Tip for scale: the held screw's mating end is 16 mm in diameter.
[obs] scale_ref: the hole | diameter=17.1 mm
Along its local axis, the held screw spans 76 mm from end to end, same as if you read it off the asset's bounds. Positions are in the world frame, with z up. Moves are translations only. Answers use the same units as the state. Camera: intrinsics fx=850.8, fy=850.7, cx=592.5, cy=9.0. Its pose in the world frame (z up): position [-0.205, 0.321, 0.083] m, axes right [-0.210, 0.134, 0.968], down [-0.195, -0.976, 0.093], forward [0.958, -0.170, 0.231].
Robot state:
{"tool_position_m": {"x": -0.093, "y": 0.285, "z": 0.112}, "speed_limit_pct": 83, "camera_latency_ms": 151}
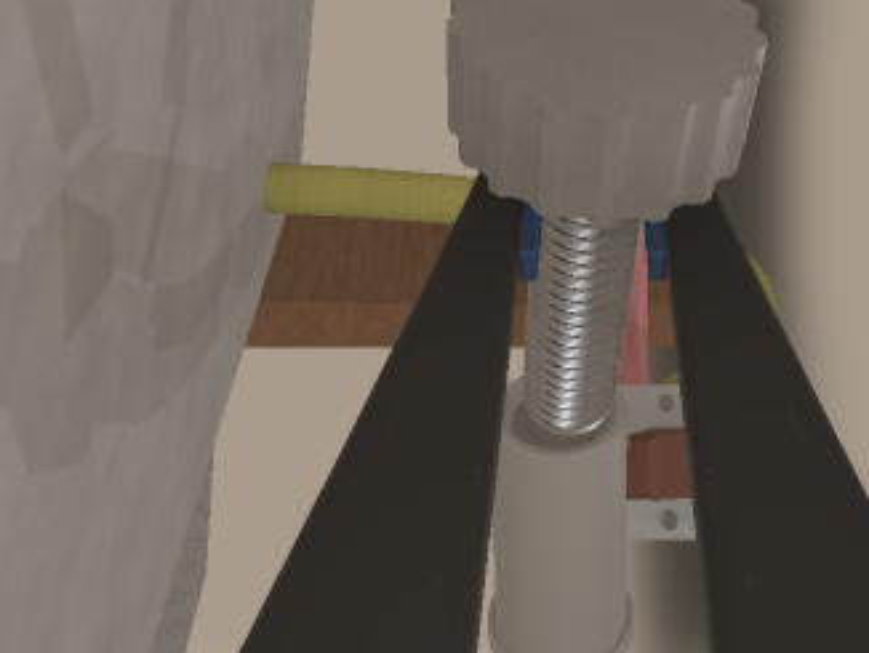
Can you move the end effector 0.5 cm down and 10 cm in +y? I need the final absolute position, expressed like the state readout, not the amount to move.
{"x": -0.093, "y": 0.385, "z": 0.107}

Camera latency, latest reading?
151 ms

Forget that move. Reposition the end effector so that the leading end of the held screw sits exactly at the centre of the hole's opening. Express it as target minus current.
{"x": 0.008, "y": -0.009, "z": 0.001}
